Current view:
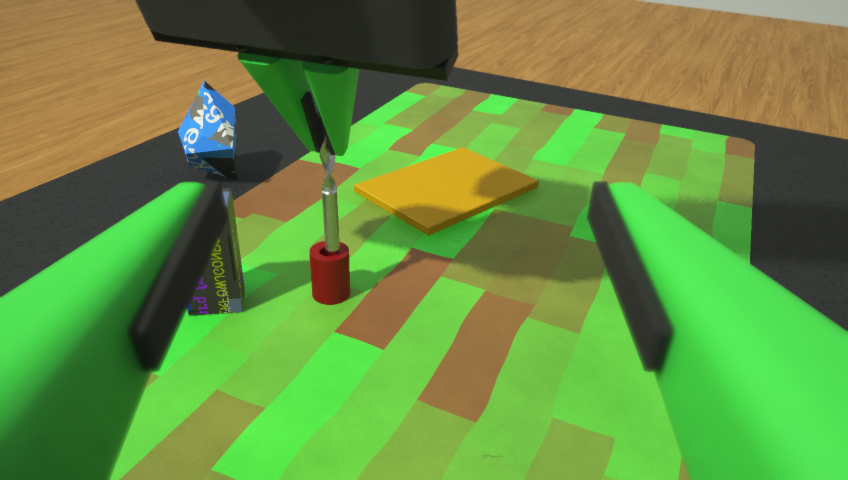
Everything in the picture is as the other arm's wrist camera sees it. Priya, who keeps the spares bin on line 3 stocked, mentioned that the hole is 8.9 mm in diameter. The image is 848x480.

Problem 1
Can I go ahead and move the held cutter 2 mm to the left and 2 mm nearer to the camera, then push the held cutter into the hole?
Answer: No. That move goes the wrong way. Shift the held cutter 2 mm to the left and 2 mm further from the camera. Then slide it straight in.
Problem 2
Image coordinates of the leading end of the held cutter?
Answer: [332, 248]
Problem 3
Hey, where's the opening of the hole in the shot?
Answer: [329, 250]
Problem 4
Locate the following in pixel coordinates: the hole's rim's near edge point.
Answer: [329, 255]
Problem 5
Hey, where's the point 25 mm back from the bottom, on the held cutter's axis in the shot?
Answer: [329, 202]
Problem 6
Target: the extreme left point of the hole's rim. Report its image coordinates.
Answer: [319, 251]
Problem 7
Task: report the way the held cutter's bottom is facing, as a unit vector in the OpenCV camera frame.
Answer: [-0.03, 0.85, 0.53]
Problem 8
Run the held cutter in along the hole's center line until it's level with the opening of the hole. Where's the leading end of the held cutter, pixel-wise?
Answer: [332, 253]
